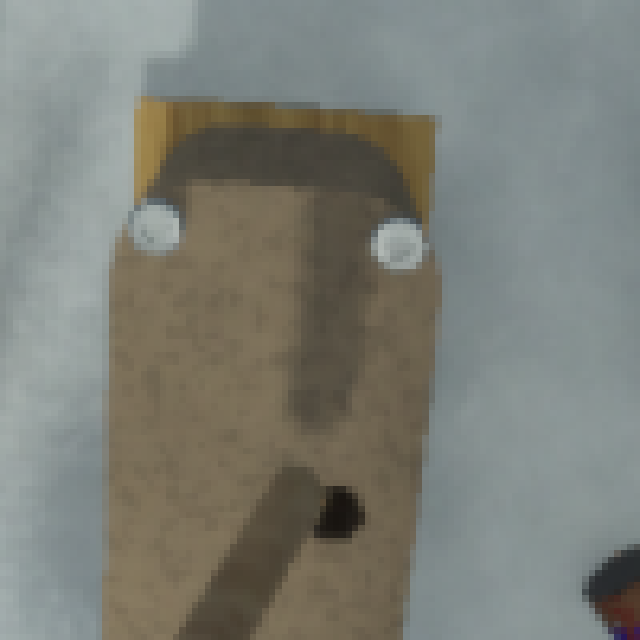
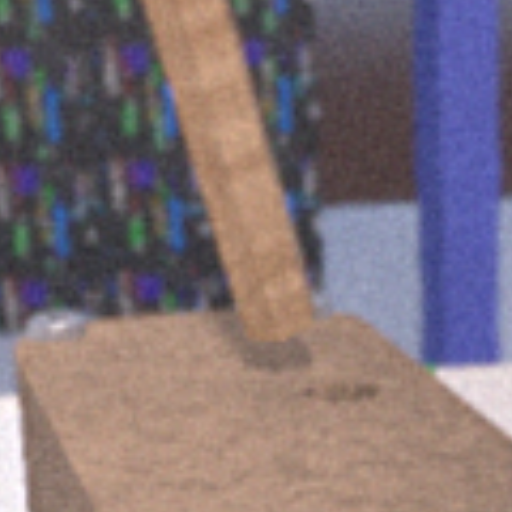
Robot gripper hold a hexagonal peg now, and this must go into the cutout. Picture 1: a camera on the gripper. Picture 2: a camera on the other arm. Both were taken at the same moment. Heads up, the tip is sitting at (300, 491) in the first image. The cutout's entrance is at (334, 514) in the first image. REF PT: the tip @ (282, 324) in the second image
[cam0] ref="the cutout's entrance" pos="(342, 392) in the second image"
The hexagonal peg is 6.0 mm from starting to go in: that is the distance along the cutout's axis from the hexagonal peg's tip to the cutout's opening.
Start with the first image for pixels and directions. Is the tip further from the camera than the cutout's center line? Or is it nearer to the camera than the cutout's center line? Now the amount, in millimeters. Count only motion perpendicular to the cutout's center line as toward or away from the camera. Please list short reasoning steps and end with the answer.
The first image: tip at (300, 491), cutout at (334, 514)
The second image: tip at (282, 324), cutout at (342, 392)
Let g be the gap along the axis, d the offset away from the first image's camera, and s the offset to the right in the first image
s ≈ -4.1 mm
In the first image it looks -2.8 mm out along the axis: 0.37 g + 0.93 d + 0.03 s = -2.8
In the second image it looks 6.8 mm out along the axis: 0.97 g - 0.24 d + 0.08 s = 6.8
Solving: g = 6.0 mm, d = -5.3 mm
Answer: 5.3 mm nearer

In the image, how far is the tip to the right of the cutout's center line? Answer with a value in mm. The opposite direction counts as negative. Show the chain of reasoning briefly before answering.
Tip at (300, 491), cutout at (334, 514)
Gap along the axis ≈ 6.0 mm
Pushed straight in, it lands at (300, 473)
Its miss has a component of 33.7 px to the left
Scale that way ≈ 8.16 px/mm
Offset = 33.7 / 8.16 = 4.1 mm
Answer: -4.1

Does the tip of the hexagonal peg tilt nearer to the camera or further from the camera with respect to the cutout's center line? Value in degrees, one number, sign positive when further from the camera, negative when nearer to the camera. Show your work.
Tip at (300, 491)
20 mm back along its center line: (246, 582)
If it were straight, that would be at (298, 558)
The difference has a component of 28.7 px further from the camera
At about 8.51 px/mm, that's 28.7 / 8.51 = 3.4 mm
Its rear end leans asin(3.4 / 20) = 10° that way, so its tip points nearer to the camera
Answer: -10

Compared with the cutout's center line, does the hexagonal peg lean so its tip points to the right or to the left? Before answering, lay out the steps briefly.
Tip at (300, 491)
20 mm back along its center line: (246, 582)
If it were straight, that would be at (298, 558)
The difference has a component of 52.3 px to the left
At about 9.33 px/mm, that's 52.3 / 9.33 = 5.6 mm
Its rear end leans asin(5.6 / 20) = 16° that way, so its tip points to the right
Answer: right
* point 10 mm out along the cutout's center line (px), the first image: (335, 545)
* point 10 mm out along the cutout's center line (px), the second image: (338, 291)
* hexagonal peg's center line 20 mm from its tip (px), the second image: (227, 139)
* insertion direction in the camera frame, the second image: [0.02, 0.95, 0.31]
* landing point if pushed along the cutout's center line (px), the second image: (284, 384)
